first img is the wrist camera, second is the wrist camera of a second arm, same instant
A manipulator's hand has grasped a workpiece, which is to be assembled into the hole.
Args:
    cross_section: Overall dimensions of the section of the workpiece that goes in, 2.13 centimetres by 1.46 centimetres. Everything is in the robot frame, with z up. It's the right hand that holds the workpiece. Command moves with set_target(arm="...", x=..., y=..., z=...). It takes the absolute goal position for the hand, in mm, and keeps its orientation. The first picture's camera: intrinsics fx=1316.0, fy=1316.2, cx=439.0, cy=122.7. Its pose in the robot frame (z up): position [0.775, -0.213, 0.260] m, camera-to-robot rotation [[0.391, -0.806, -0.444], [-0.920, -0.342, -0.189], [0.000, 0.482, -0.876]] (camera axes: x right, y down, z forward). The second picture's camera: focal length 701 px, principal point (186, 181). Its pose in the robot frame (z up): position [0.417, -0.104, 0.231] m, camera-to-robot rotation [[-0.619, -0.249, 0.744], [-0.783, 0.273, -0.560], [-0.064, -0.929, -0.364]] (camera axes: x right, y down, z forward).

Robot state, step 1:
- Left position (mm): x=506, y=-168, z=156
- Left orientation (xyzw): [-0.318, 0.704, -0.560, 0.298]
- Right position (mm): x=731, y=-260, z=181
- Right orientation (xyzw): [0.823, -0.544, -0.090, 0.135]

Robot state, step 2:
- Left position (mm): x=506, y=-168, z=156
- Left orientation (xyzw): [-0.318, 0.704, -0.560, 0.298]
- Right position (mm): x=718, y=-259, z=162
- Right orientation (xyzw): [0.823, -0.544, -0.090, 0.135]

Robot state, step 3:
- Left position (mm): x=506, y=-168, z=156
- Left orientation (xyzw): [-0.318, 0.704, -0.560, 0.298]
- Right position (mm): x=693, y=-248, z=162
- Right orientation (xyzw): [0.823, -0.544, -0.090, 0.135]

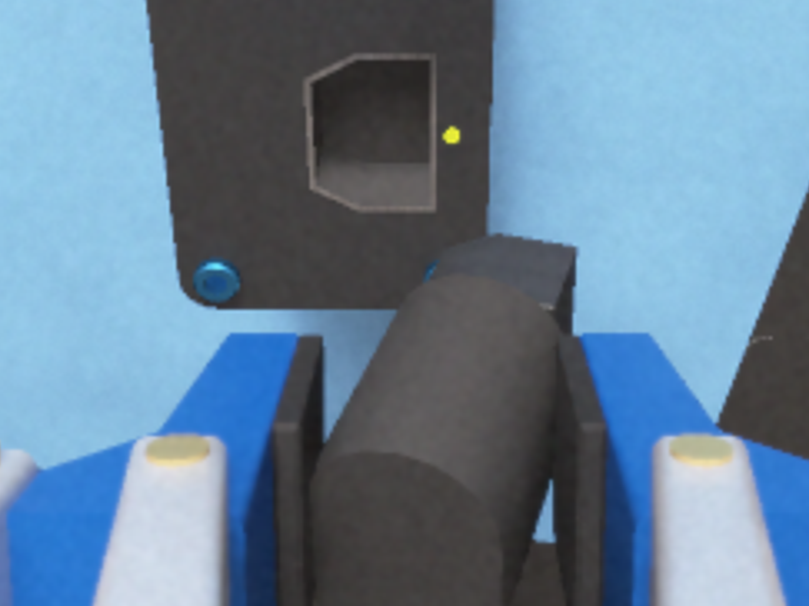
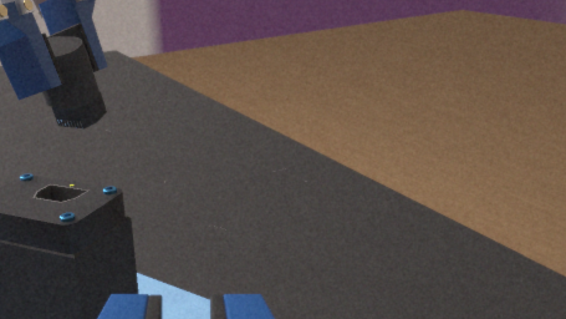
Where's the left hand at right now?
x=506, y=-168, z=156
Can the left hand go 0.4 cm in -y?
set_target(arm="left", x=506, y=-172, z=156)
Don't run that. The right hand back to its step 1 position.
set_target(arm="right", x=731, y=-260, z=181)
